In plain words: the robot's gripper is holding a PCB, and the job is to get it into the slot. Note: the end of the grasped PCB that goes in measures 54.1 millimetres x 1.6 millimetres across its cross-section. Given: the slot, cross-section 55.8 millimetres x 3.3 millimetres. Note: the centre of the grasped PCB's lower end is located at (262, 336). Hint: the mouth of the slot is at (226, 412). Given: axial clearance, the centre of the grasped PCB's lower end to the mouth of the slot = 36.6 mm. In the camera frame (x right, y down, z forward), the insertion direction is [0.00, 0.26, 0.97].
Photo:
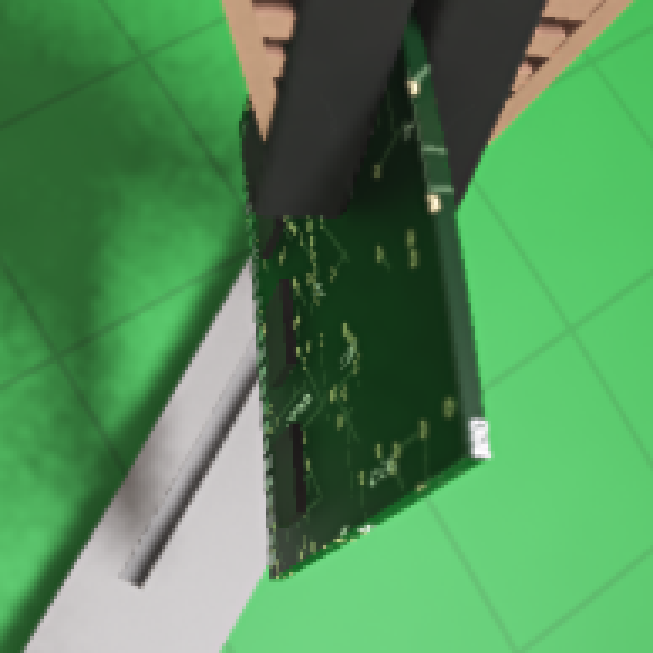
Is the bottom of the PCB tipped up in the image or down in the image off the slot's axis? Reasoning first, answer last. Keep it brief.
Bottom at (262, 336)
50 mm back along its center line: (393, 86)
If it were straight, that would be at (399, 135)
The difference has a component of 51.3 px up in the image
At about 13.14 px/mm, that's 51.3 / 13.14 = 3.9 mm
Its back end leans asin(3.9 / 50) = 4° that way, so its bottom points down in the image
So: down

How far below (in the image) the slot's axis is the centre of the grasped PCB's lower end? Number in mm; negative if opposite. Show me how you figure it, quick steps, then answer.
Bottom at (262, 336), slot at (226, 412)
Gap along the axis ≈ 36.6 mm
Pushed straight in, it lands at (214, 404)
Its miss has a component of 8.6 px up in the image
Scale that way ≈ 6.79 px/mm
Offset = 8.6 / 6.79 = 1.3 mm
So: -1.3

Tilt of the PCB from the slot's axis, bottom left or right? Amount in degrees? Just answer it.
0°

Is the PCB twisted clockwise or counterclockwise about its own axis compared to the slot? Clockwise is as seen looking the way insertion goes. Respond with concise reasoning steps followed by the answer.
Across its bottom, its midline runs from (255, 336) to (269, 336)
Matched to the slot, that would run from (256, 332) to (268, 339)
So it's rolled about 30° counterclockwise
So: counterclockwise
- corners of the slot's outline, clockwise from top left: (300, 251), (319, 261), (141, 587), (120, 576)
